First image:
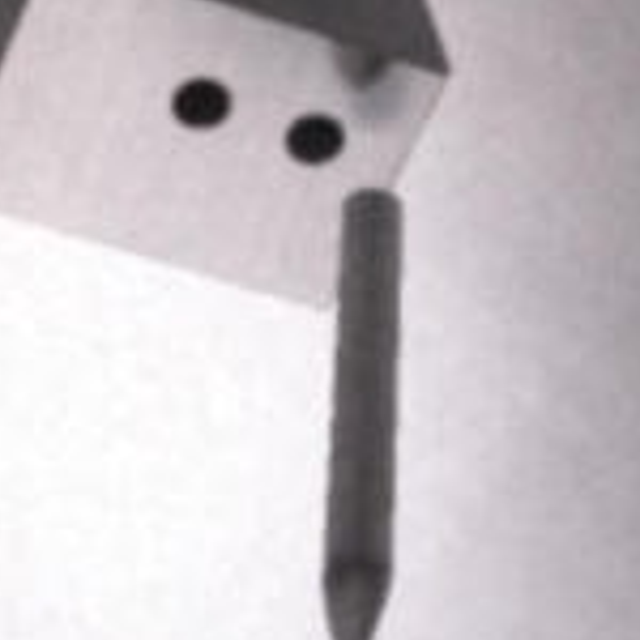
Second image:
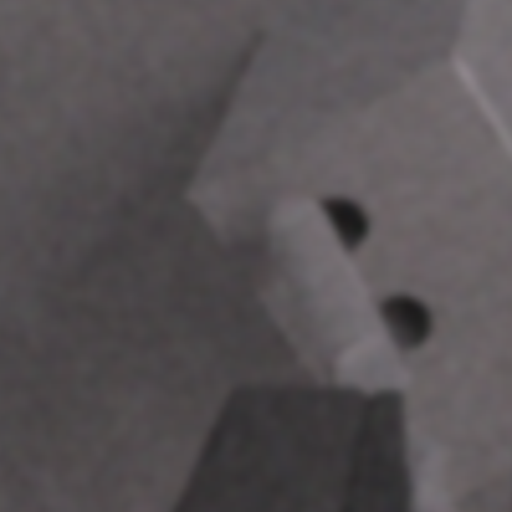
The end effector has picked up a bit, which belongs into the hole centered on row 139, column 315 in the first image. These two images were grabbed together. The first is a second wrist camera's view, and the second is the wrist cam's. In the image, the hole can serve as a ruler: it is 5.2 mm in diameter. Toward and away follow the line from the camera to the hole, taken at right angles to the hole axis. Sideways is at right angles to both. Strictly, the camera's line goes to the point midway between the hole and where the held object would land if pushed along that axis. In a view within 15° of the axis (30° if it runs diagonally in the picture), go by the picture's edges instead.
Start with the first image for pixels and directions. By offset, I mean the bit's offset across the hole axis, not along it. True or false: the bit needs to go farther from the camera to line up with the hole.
False
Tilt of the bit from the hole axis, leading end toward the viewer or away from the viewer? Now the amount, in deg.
13 degrees toward
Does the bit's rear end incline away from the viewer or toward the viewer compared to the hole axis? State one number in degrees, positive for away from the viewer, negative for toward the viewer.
13
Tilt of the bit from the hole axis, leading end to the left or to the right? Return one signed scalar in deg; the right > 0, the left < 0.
13
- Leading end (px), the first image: (373, 203)
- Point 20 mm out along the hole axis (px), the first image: (348, 288)
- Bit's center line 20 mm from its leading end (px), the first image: (363, 419)
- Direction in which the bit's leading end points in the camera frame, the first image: [0.12, -0.62, 0.77]
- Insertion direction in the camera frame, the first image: [-0.05, -0.40, 0.92]
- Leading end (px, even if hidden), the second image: (295, 226)
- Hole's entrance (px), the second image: (337, 225)
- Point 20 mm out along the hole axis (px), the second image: (301, 336)
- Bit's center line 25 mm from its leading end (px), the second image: (348, 333)
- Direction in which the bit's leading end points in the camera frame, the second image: [-0.29, -0.16, 0.94]
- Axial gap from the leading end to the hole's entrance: 0.008 m
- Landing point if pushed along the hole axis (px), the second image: (310, 188)
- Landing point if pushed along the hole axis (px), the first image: (359, 150)
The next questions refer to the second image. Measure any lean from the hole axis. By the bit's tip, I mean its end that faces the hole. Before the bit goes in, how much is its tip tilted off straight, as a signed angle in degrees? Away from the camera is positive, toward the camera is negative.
+12°
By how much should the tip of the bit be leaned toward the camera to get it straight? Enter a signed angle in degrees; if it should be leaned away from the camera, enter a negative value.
12°
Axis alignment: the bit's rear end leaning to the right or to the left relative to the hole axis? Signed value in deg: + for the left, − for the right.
-14
